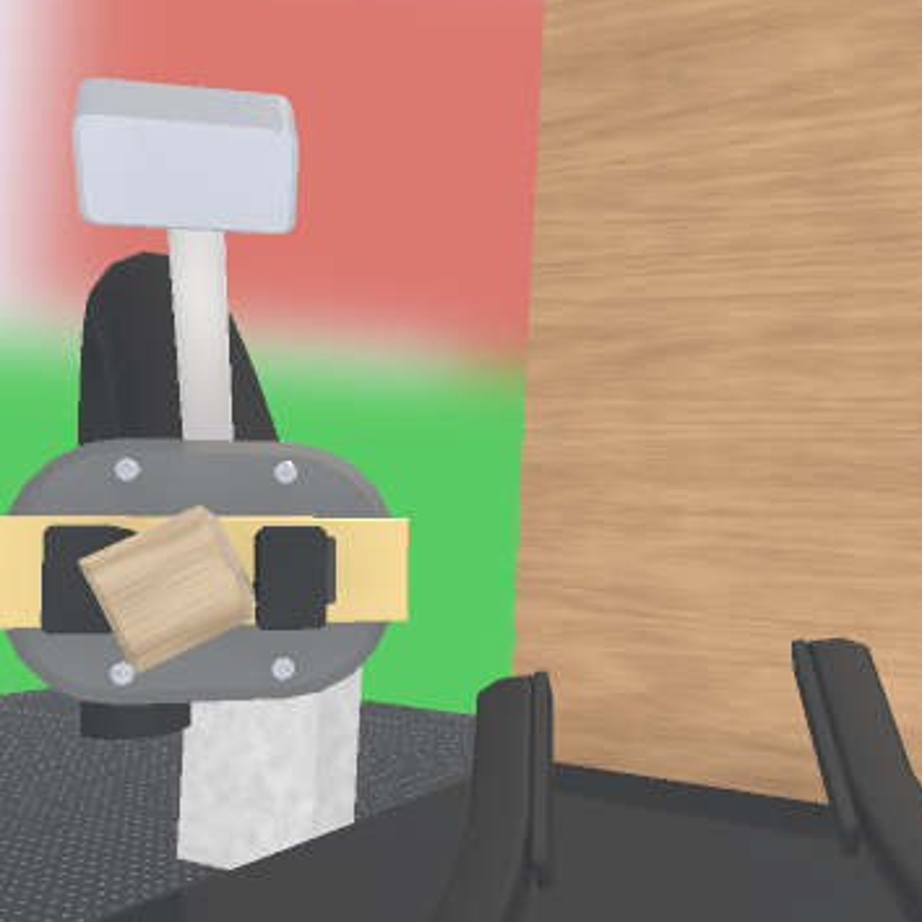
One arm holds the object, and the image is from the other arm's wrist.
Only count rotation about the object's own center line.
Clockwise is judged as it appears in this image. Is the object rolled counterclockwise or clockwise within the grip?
Counterclockwise
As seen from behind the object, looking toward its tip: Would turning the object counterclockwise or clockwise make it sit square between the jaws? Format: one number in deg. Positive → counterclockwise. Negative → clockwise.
+26
